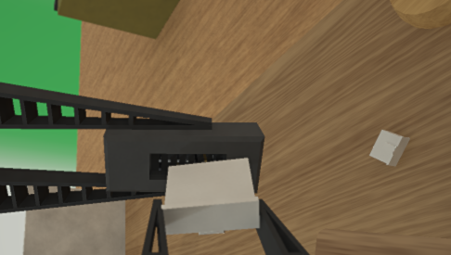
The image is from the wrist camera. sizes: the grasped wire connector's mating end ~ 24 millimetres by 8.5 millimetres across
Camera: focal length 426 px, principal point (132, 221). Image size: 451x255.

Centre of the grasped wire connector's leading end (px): (208, 173)
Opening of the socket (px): (187, 167)
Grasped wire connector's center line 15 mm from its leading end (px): (209, 201)
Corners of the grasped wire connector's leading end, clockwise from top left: (168, 166), (247, 157), (248, 181), (172, 188)
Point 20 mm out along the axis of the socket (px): (189, 194)
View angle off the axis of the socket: 22.6°
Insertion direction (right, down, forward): [0.08, -0.50, 0.86]
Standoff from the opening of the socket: 6.2 mm
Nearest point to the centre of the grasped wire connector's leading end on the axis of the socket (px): (188, 174)
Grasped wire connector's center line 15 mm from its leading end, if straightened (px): (212, 194)
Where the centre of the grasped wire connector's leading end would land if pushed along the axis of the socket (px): (207, 166)
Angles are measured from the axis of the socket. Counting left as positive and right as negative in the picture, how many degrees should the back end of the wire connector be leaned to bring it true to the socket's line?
-4.2°
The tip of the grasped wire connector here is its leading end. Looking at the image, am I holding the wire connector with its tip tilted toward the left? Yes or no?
No
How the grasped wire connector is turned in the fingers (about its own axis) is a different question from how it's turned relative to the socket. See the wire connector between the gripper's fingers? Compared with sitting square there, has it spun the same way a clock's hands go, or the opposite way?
It has spun the opposite way to a clock's hands, by 11.5°.
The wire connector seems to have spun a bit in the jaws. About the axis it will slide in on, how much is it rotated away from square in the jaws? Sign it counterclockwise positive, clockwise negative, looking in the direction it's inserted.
11.5°
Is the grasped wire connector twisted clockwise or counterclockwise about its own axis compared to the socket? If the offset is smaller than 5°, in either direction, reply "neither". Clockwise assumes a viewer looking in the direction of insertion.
Counterclockwise
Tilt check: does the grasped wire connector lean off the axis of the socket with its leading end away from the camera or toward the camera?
Toward
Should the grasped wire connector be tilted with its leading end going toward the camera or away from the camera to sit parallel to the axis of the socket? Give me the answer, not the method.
Away
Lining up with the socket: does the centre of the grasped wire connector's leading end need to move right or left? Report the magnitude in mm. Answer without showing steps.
Left, 6.4 mm
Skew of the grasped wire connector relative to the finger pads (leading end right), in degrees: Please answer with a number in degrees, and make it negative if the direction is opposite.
7.0
